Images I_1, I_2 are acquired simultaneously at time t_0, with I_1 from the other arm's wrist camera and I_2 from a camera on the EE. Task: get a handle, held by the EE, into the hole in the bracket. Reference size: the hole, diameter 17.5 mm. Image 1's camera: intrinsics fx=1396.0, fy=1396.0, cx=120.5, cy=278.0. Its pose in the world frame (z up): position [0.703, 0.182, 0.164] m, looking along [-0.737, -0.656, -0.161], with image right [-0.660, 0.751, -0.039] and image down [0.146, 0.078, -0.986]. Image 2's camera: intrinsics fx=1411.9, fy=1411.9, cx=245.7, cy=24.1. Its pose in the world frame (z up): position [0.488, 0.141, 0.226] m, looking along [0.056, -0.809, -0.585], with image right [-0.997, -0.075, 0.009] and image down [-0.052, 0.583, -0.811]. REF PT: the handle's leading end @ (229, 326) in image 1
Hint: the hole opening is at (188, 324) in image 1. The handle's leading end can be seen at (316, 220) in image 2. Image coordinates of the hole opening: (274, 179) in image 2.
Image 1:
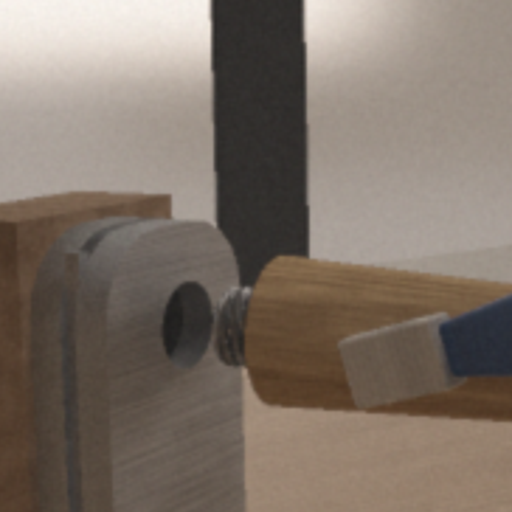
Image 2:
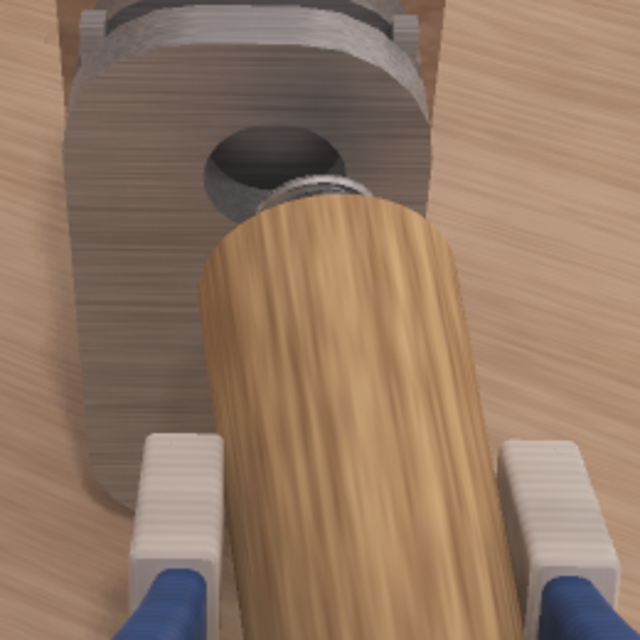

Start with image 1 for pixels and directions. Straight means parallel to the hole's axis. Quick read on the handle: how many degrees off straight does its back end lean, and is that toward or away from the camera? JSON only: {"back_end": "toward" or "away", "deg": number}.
{"back_end": "away", "deg": 5}
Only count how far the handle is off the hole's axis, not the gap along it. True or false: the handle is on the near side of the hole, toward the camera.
False
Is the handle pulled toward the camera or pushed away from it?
pushed
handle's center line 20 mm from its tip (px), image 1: (323, 335)
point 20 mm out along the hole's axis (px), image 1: (275, 334)
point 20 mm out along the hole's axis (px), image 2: (275, 301)
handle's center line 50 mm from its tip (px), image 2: (379, 612)
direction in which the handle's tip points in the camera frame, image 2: [-0.07, -0.59, 0.80]
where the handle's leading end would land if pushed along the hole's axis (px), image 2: (315, 183)
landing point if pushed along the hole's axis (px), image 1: (202, 323)
